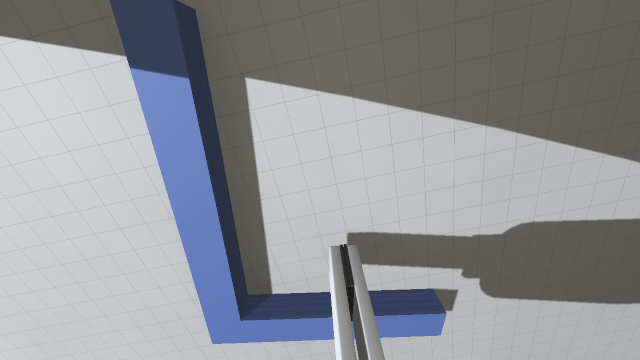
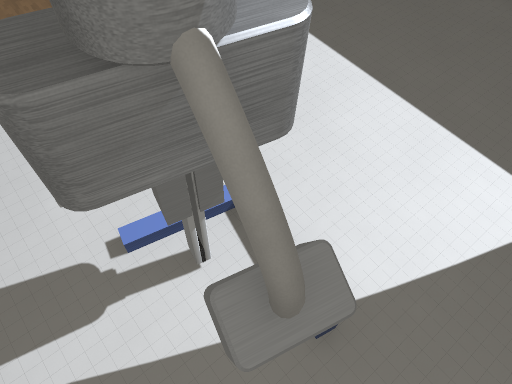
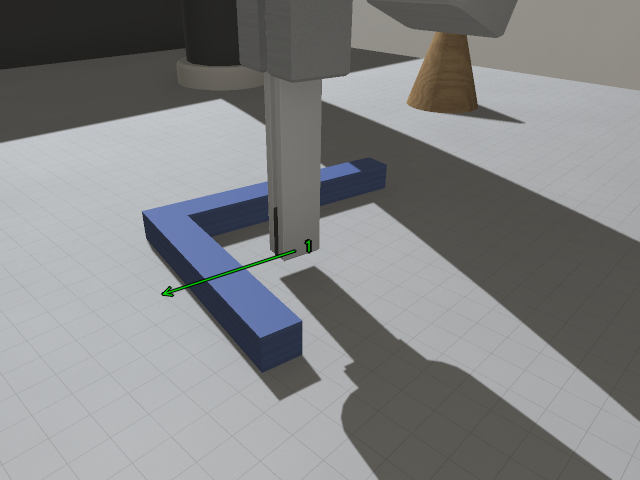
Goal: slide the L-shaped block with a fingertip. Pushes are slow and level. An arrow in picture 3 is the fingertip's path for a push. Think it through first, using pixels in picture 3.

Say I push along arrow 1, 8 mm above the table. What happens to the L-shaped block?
Center of mass: [257, 226]
Path: [294, 251] to [163, 294]
Looking along the push, its line passes 29 mm left of the center of mass.
Pushing on the left turns it clockwise.
Answer: It slides, and turns clockwise by about 15° (seen from above).
